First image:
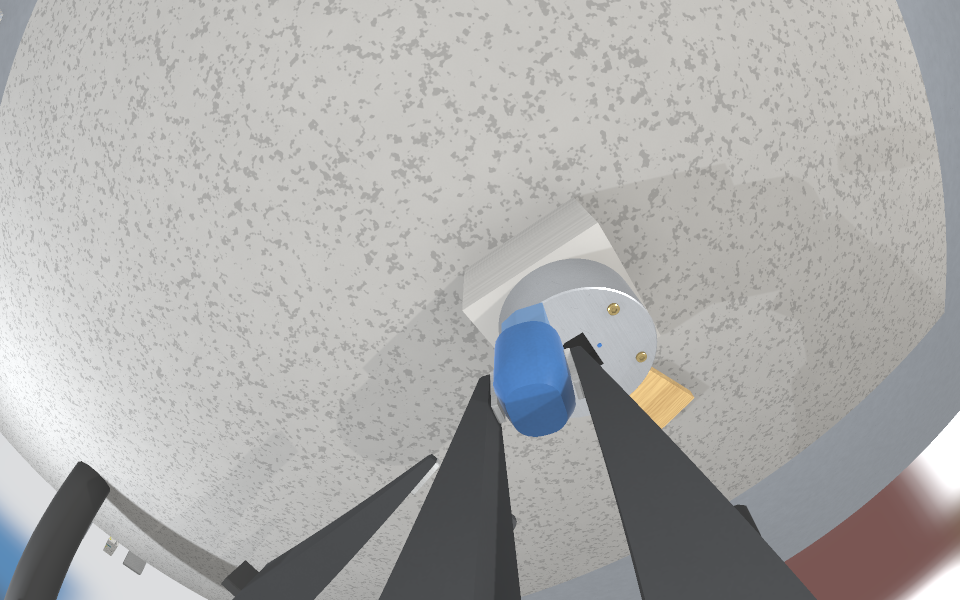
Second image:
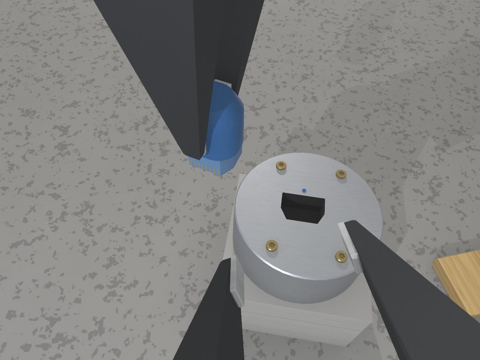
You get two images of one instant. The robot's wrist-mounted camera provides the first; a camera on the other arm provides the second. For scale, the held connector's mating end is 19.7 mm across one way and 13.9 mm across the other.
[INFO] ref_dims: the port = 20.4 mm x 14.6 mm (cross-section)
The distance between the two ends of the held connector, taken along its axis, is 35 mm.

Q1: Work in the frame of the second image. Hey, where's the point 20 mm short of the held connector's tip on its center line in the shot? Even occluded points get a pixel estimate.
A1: (209, 124)

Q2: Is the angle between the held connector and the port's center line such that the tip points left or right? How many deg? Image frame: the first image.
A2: Right, 3°

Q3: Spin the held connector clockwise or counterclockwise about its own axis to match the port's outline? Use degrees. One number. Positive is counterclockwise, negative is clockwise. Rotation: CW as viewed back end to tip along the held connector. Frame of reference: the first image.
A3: 15

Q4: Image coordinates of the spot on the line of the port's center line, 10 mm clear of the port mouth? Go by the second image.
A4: (306, 196)

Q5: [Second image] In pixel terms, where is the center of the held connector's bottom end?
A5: (212, 157)

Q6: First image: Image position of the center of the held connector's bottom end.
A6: (529, 334)

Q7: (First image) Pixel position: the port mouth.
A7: (579, 357)

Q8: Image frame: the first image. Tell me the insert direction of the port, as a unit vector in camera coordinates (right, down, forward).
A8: [-0.01, -0.46, 0.89]

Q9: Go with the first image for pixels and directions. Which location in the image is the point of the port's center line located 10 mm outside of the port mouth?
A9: (584, 371)

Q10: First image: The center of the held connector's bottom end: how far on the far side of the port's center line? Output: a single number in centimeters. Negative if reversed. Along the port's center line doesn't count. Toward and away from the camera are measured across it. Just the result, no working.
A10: -3.91

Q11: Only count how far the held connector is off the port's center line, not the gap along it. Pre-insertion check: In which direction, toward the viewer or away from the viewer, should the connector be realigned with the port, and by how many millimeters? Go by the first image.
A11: Away from the viewer, 39.1 mm

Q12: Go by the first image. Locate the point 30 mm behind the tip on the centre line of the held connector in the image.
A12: (535, 399)

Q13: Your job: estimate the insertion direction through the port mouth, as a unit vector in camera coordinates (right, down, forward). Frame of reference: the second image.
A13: [-0.04, 0.59, 0.81]

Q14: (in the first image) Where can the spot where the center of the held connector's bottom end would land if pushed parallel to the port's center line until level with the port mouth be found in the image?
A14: (520, 290)

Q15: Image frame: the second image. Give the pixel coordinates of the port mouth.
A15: (302, 208)

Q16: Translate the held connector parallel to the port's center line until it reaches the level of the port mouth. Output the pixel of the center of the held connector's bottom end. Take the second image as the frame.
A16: (213, 200)
